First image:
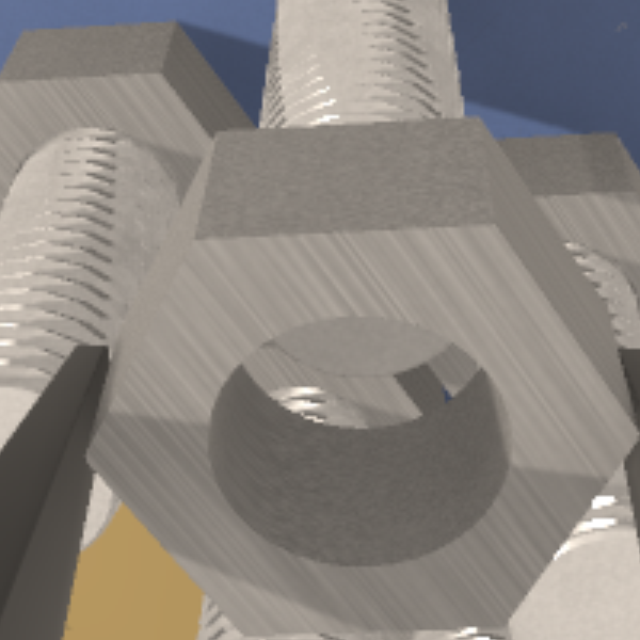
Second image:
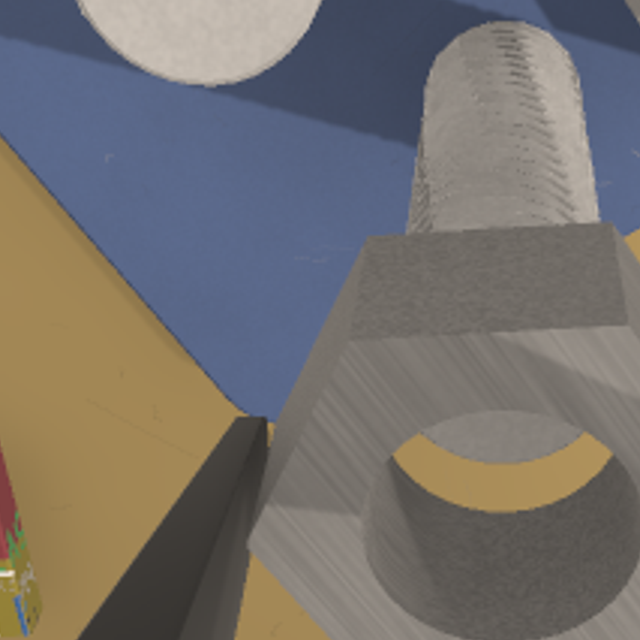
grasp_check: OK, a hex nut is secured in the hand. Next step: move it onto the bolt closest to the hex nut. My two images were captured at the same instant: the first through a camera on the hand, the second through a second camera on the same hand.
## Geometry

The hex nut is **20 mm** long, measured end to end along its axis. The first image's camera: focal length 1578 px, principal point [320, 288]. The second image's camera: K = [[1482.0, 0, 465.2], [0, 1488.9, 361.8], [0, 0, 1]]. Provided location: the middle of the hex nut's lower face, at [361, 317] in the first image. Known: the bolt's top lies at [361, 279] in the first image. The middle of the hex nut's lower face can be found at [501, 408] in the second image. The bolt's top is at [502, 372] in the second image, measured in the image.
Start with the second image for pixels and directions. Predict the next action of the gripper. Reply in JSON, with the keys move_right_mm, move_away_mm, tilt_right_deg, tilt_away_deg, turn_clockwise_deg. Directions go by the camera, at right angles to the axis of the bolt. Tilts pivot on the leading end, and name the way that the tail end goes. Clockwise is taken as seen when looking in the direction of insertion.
{"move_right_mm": 0.0, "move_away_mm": 0.0, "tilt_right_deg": 0, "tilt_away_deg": 0, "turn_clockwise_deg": 0}
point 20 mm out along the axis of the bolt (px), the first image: [361, 394]
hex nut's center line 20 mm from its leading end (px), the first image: [359, 444]
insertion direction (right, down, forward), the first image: [0.02, -0.49, 0.87]
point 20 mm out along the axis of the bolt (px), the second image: [501, 482]
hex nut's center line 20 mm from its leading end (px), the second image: [502, 529]
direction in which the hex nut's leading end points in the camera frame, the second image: [0.02, -0.49, 0.87]
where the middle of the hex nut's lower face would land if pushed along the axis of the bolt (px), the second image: [502, 372]
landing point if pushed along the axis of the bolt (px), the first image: [361, 279]
